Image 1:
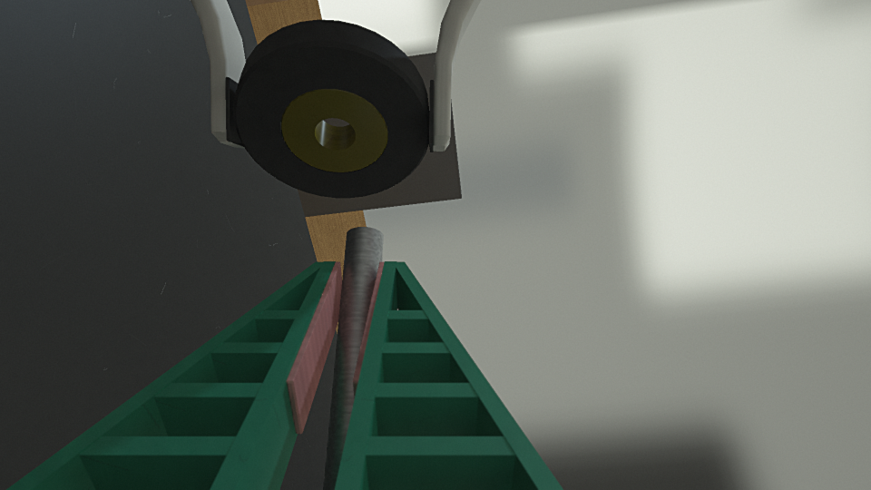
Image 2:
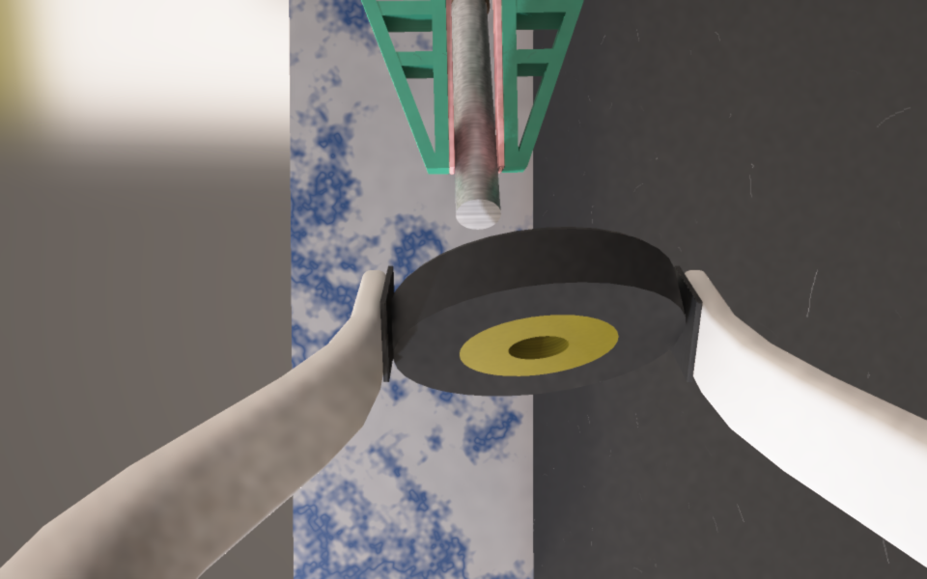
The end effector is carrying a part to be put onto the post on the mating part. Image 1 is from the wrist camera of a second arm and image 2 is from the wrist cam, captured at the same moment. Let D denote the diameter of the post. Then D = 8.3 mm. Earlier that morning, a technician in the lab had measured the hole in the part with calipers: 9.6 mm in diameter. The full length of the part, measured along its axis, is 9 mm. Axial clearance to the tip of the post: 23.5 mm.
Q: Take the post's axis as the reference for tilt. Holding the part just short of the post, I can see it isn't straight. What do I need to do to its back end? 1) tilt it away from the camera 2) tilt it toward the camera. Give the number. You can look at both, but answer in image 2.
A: 2

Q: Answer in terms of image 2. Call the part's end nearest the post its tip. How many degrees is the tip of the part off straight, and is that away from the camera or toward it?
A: 11°, toward the camera

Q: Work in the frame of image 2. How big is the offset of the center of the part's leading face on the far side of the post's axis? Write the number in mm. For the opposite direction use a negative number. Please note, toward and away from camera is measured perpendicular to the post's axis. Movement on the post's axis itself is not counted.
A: -5.8

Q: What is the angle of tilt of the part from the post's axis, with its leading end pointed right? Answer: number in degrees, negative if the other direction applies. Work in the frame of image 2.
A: -3

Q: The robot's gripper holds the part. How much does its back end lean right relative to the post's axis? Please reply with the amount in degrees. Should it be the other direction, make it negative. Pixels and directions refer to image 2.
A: 3
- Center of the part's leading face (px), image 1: (335, 134)
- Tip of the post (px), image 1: (365, 235)
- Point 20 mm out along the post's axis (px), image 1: (370, 163)
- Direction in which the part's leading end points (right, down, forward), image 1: [0.06, 0.81, -0.59]
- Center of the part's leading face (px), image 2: (531, 296)
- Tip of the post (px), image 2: (478, 214)
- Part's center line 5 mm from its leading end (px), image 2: (535, 324)
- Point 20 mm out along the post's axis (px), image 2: (482, 302)
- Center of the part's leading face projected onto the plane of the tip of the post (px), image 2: (521, 189)
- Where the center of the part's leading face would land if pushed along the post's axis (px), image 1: (325, 221)
